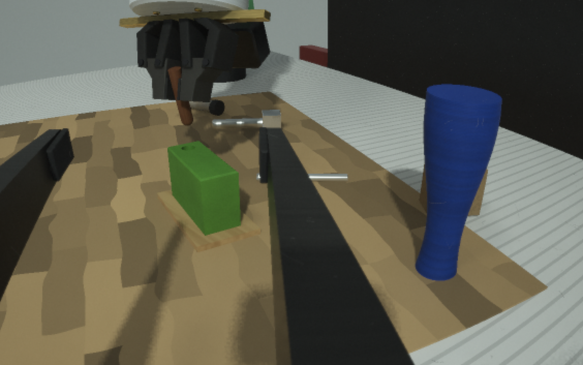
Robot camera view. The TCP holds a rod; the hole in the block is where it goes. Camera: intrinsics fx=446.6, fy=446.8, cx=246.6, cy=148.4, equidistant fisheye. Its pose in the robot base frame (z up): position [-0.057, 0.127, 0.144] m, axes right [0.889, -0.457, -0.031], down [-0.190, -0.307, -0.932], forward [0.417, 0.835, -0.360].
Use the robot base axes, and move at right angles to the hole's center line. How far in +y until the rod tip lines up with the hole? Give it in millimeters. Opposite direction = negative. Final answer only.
-17.2
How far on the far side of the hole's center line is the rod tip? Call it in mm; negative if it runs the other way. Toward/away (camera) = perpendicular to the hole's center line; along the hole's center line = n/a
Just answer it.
18.6
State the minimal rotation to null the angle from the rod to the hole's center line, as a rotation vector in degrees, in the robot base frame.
[-6, 12, 0]
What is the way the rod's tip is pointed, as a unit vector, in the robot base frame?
[0.20, 0.10, -0.97]
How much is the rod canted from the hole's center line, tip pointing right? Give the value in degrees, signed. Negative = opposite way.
9.1
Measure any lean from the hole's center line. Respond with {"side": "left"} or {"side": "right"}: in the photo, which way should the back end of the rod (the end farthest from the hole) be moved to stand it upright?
{"side": "right"}
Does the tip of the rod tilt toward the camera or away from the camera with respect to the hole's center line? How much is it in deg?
away, 9.4°
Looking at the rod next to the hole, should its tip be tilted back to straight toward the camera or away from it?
Its tip should be tilted back toward the camera.
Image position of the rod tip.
(188, 124)
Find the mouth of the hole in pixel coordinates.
(188, 147)
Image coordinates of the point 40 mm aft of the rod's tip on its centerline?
(175, 71)
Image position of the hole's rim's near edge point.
(188, 150)
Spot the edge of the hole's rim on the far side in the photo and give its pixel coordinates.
(188, 145)
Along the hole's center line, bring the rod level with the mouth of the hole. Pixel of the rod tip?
(189, 138)
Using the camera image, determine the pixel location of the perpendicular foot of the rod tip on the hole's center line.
(187, 133)
